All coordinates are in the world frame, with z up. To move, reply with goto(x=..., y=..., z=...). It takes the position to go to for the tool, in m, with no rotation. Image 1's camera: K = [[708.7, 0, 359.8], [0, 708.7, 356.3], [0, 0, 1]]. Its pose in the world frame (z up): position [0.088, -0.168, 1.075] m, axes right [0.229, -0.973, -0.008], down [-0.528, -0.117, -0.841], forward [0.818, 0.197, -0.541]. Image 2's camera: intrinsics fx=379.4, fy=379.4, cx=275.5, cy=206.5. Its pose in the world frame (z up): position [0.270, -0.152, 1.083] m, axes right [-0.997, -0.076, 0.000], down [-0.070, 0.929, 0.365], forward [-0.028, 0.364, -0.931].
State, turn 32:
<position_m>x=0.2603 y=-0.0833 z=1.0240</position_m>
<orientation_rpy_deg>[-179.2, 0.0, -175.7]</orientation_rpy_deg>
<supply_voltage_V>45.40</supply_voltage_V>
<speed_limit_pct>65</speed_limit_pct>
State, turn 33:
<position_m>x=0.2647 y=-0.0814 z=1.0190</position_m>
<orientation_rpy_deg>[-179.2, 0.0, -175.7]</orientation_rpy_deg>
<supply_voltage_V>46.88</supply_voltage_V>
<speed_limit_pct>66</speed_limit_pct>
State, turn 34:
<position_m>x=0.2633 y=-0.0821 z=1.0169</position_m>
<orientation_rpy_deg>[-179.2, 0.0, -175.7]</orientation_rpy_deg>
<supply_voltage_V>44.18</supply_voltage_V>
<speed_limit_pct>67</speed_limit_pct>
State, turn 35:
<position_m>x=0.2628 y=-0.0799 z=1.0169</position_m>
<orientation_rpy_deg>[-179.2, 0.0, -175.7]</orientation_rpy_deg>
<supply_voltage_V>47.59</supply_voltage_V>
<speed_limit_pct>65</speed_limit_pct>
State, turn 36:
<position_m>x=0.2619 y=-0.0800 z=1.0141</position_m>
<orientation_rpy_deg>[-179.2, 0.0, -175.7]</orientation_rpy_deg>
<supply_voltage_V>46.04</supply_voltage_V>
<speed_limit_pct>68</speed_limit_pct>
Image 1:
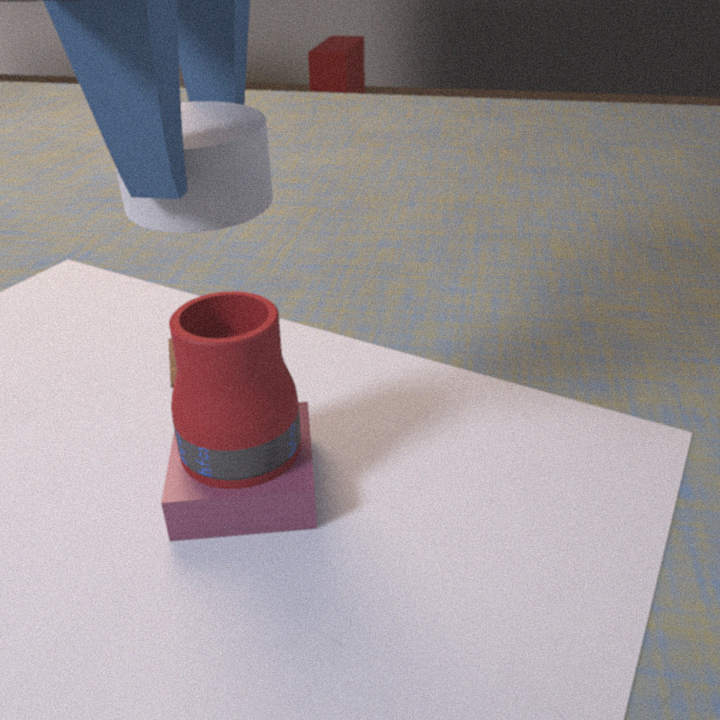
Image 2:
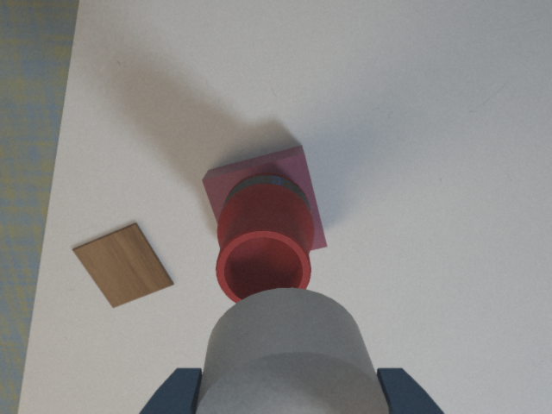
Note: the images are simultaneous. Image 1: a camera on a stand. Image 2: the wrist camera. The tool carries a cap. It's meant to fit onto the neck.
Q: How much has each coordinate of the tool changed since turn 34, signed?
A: x=-0.0014 y=0.0021 z=-0.0028
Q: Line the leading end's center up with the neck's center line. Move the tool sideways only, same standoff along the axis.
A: goto(x=0.2689, y=-0.0795, z=1.0141)
